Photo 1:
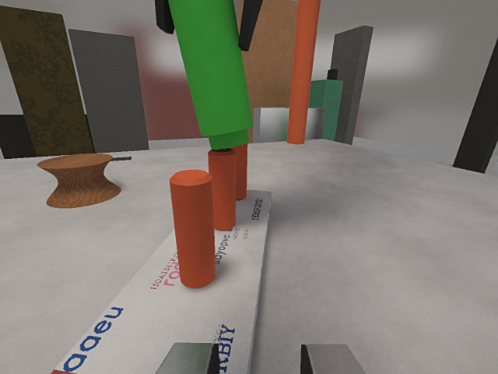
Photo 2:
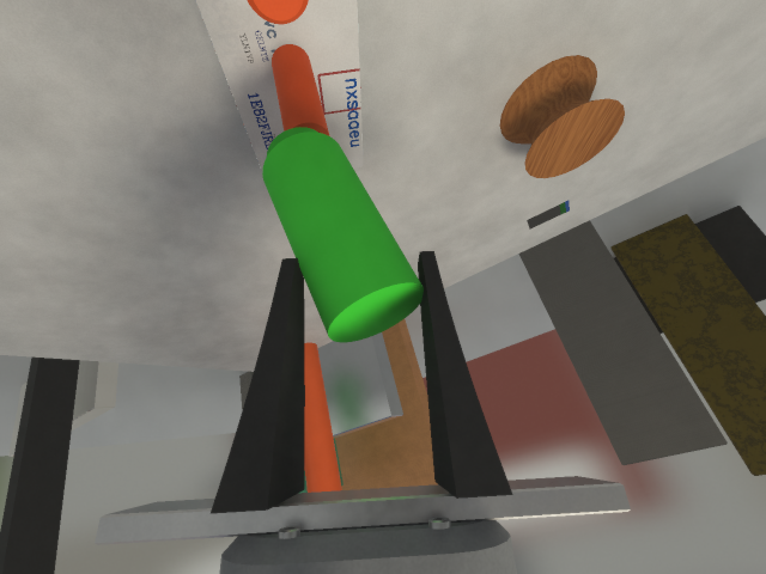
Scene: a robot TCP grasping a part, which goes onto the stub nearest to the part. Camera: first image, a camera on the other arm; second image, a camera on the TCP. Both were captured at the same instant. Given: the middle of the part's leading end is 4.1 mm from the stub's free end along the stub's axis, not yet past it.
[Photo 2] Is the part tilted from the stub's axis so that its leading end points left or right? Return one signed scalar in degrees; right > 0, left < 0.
-11
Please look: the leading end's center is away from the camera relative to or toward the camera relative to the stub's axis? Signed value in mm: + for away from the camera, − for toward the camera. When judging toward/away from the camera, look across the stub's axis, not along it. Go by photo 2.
1
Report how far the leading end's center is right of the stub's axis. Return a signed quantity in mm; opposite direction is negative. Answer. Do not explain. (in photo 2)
-6
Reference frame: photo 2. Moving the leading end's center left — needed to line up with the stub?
No
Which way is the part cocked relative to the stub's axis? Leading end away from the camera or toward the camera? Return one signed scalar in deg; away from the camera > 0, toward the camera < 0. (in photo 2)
2
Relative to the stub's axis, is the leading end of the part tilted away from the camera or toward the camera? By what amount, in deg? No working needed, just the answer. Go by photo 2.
Away, 2°
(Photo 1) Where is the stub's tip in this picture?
[221, 149]
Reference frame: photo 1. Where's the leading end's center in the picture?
[230, 143]
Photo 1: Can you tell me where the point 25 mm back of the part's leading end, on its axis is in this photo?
[222, 104]
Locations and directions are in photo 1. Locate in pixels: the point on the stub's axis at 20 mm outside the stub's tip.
[221, 119]
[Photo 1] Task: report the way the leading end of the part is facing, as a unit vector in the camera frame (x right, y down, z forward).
[0.17, 0.92, 0.36]
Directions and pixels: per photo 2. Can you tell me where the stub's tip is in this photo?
[309, 144]
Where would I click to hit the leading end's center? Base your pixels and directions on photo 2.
[297, 155]
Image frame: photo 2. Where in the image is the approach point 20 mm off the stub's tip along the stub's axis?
[317, 179]
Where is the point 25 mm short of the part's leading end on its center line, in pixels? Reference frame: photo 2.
[318, 195]
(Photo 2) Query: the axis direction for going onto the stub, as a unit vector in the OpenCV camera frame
[-0.25, -0.87, 0.42]
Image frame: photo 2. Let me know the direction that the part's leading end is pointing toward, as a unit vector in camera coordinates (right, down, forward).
[-0.42, -0.80, 0.42]
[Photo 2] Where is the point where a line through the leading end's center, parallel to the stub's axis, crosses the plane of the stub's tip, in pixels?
[296, 148]
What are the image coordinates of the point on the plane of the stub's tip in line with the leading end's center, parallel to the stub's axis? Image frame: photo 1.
[230, 150]
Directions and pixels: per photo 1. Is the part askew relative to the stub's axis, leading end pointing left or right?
Right
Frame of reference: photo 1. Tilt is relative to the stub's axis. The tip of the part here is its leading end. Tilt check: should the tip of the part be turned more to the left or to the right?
left
